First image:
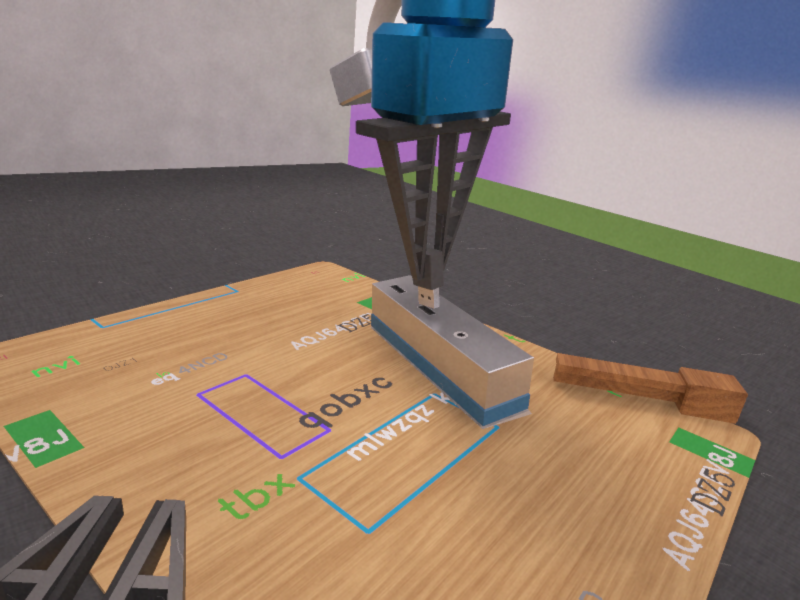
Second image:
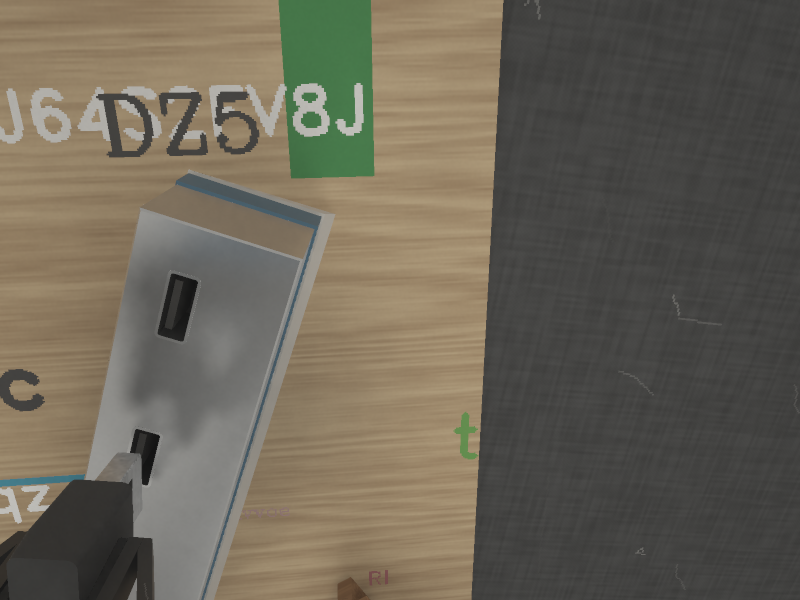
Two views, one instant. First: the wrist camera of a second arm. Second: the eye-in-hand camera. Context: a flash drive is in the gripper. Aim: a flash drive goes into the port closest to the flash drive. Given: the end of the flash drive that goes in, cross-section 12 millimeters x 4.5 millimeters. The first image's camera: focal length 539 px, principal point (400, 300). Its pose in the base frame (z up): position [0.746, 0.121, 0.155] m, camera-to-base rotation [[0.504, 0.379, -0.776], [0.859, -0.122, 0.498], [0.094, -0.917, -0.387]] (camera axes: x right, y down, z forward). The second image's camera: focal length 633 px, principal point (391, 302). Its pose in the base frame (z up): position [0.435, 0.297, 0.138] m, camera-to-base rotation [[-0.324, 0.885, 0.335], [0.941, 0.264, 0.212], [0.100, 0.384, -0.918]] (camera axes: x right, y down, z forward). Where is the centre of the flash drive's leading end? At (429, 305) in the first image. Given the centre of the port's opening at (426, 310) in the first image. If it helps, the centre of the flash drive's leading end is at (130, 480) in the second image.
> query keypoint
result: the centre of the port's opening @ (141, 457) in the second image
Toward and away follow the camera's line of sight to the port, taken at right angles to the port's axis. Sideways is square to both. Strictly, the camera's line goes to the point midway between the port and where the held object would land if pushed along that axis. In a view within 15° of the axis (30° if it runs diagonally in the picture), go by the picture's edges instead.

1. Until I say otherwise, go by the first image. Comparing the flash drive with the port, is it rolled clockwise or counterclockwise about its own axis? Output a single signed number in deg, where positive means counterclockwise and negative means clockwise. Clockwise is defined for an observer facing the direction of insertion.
14

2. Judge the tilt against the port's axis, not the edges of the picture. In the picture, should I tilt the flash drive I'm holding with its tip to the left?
Yes

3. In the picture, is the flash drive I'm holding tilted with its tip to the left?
No

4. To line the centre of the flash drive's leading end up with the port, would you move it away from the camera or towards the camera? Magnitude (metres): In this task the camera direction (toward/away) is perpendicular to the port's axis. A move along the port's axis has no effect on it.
0.0022 m away

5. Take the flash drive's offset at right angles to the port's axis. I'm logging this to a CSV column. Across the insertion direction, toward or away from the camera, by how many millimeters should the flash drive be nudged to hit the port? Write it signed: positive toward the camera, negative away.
-2.2

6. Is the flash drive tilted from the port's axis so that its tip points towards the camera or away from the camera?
Towards

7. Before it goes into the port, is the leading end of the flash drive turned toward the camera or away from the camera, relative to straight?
toward
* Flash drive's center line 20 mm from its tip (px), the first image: (427, 271)
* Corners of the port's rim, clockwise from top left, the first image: (417, 306), (424, 305), (436, 313), (429, 315)
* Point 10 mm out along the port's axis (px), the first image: (427, 294)
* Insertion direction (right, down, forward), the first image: [-0.02, 0.90, 0.43]
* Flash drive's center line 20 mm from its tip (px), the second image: (82, 549)
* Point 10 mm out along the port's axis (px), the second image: (122, 490)
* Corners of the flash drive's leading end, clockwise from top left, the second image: (117, 451), (141, 453), (142, 509), (119, 508)
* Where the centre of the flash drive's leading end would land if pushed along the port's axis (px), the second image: (138, 467)
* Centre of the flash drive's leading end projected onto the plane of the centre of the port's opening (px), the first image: (428, 311)

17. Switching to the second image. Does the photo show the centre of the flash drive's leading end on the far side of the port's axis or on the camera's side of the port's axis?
Far side

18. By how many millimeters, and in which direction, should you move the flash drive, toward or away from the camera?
2.4 mm toward the camera
